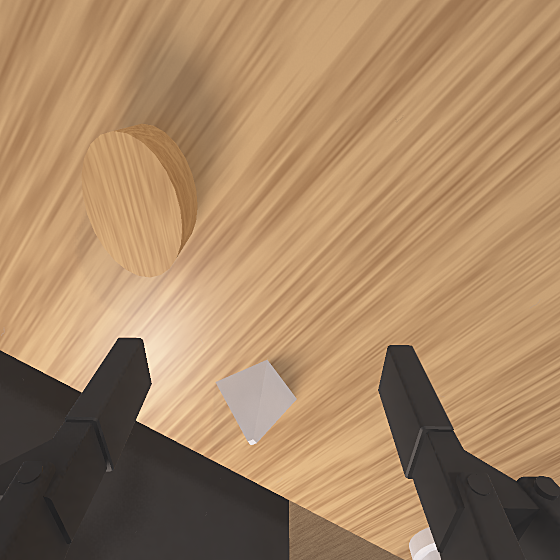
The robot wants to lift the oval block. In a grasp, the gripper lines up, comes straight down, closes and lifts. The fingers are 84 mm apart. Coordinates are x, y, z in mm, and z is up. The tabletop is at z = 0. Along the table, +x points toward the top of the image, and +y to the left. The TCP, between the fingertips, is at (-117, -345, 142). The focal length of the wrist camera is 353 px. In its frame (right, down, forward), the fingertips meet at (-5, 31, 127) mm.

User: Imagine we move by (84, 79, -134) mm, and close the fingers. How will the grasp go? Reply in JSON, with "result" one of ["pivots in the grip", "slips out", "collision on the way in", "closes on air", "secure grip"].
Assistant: {"result": "closes on air"}

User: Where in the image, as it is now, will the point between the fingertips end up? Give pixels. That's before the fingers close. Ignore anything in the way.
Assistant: (137, 93)

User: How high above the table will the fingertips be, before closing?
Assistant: 9 mm

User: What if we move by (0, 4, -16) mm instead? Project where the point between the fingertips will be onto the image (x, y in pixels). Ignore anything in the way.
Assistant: (258, 337)

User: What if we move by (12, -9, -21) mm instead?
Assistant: (289, 306)

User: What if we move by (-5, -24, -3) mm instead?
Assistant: (330, 370)

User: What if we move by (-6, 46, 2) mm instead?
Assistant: (138, 380)

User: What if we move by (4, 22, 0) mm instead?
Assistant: (202, 356)

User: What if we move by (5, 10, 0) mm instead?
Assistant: (237, 354)

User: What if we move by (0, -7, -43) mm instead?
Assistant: (283, 301)

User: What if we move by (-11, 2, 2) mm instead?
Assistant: (260, 392)
